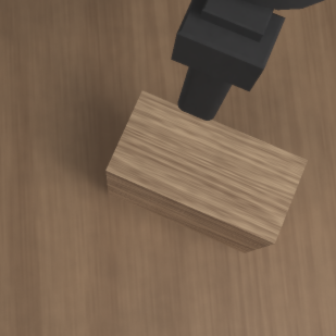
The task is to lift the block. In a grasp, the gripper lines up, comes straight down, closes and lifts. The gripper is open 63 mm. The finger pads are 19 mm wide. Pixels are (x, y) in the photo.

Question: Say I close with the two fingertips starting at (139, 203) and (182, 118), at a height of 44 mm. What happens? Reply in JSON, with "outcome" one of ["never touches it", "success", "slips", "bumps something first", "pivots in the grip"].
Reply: {"outcome": "success"}
